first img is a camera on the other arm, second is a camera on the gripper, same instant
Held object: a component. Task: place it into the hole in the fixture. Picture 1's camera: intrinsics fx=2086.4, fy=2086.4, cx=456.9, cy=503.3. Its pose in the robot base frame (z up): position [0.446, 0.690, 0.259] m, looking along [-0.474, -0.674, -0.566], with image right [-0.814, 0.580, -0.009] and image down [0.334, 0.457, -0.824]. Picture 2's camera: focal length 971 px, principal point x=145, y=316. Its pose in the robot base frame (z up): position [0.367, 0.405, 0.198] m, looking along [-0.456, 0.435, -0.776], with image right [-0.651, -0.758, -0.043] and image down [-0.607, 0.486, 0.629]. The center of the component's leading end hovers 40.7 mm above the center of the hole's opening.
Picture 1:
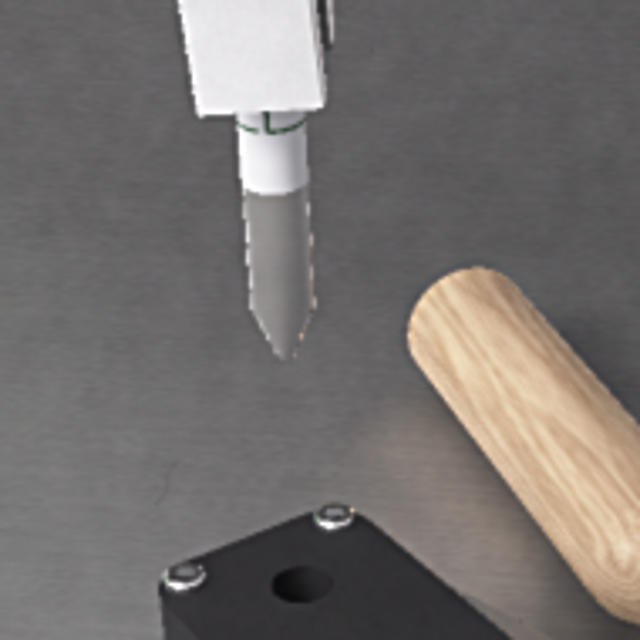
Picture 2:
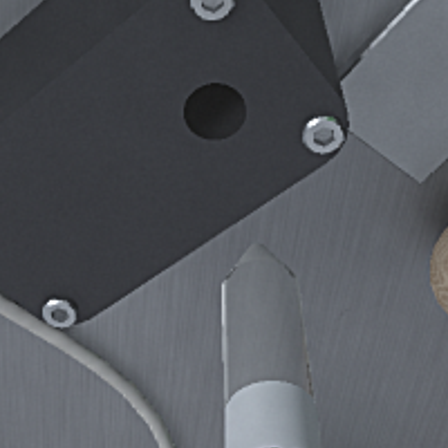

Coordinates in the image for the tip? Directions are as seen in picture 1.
x=286, y=355
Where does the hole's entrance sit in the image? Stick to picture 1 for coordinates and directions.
x=301, y=584
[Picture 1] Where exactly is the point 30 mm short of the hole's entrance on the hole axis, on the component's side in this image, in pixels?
x=292, y=430
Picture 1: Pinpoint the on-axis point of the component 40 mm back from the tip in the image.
x=271, y=116
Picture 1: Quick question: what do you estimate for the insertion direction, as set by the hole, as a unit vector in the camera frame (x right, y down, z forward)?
[0.01, 0.82, 0.57]
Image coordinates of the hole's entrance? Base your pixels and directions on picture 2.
x=214, y=112
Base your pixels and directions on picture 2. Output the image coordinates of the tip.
x=257, y=250
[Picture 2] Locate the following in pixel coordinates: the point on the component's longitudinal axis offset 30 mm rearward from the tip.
x=270, y=414
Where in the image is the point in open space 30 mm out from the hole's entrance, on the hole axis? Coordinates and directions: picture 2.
x=217, y=212
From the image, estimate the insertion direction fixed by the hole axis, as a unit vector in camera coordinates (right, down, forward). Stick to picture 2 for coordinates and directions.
[0.04, -0.63, 0.78]
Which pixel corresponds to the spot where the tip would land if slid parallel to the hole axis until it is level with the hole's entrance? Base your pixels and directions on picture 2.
x=245, y=106
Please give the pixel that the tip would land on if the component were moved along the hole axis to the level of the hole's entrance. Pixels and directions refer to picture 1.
x=299, y=566
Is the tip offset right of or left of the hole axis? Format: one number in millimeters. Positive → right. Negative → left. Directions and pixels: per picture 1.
-0.2
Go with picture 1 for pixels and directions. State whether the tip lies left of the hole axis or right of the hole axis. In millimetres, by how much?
left, 0.2 mm
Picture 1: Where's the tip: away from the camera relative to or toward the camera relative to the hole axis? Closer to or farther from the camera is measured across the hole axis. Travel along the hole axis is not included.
away
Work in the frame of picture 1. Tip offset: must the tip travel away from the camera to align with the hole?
no
